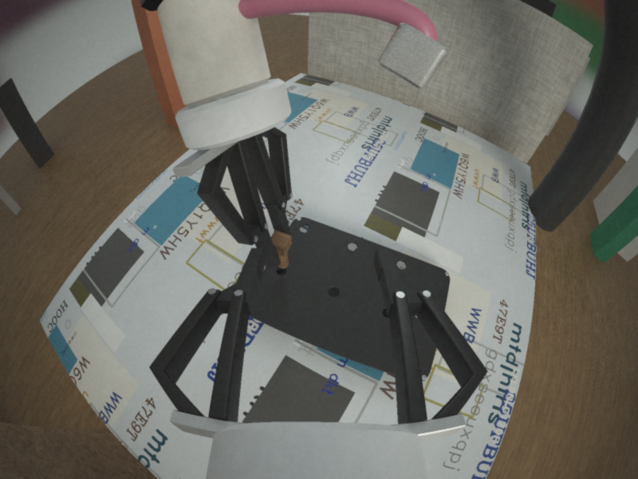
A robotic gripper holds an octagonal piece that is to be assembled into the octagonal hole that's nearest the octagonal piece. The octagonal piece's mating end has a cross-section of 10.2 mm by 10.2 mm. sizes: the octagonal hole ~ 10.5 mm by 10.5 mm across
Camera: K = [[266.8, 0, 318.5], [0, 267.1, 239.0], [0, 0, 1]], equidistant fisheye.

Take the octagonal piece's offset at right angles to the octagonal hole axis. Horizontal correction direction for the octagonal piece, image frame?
left
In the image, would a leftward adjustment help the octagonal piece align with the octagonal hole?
Yes
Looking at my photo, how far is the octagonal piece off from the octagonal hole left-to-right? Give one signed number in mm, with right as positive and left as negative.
+3 mm
